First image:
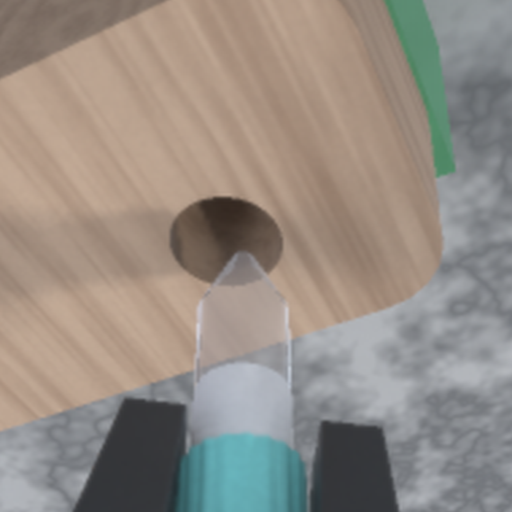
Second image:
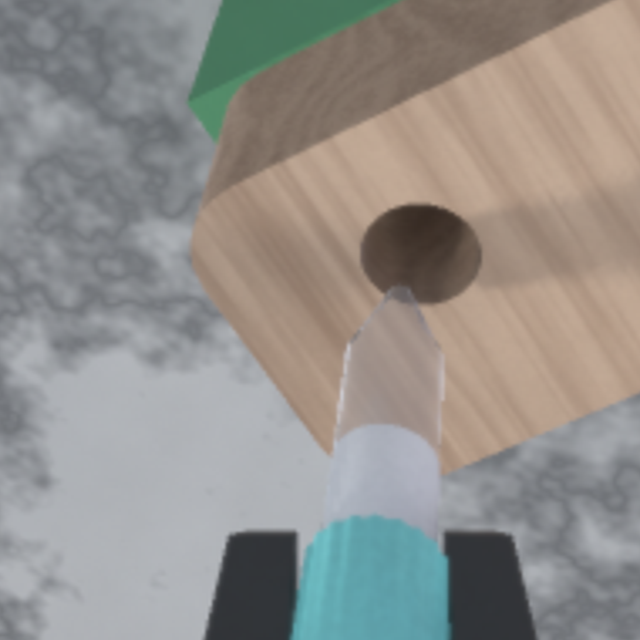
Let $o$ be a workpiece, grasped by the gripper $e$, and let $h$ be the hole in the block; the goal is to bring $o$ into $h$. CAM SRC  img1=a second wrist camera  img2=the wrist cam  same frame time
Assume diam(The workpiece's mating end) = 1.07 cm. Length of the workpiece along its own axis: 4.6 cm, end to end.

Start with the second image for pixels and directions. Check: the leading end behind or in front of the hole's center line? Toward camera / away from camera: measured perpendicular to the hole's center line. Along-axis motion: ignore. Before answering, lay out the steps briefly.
The second image: leading end at (400, 294), hole at (420, 255)
The first image: leading end at (243, 260), hole at (226, 243)
Let g be the gap along the axis, d the offset away from the second image's camera, and s the offset to the right in the second image
s ≈ -2.3 mm
In the second image it looks 4.3 mm out along the axis: 0.64 g + 0.77 d + 0.01 s = 4.3
In the first image it looks 1.8 mm out along the axis: 0.65 g - 0.76 d = 1.8
Solving: g = 4.7 mm, d = 1.7 mm
Answer: Behind
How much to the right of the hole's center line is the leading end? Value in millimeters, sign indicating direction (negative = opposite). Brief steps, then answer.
Leading end at (400, 294), hole at (420, 255)
Gap along the axis ≈ 4.7 mm
Pushed straight in, it lands at (401, 266)
Its miss has a component of 19.0 px to the left
Scale that way ≈ 8.35 px/mm
Offset = 19.0 / 8.35 = 2.3 mm
Answer: -2.3
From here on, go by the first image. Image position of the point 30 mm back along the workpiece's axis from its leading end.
(242, 448)
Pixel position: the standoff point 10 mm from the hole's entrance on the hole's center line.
(222, 298)
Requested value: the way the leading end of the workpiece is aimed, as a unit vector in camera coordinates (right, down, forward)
[-0.03, -0.80, 0.60]
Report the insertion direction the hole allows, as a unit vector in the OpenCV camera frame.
[0.01, -0.81, 0.58]
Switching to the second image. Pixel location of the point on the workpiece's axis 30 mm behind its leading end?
(379, 535)
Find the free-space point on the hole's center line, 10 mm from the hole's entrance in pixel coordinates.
(419, 317)
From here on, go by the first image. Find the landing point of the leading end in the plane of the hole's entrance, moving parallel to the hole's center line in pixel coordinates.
(245, 235)
